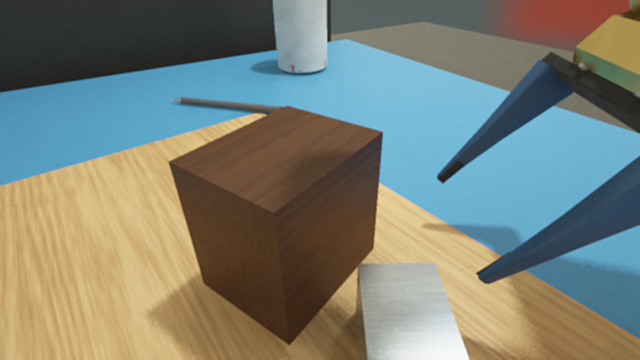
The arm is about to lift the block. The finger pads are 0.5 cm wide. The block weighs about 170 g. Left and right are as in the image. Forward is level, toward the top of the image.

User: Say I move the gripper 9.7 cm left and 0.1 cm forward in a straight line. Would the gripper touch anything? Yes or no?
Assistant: Yes
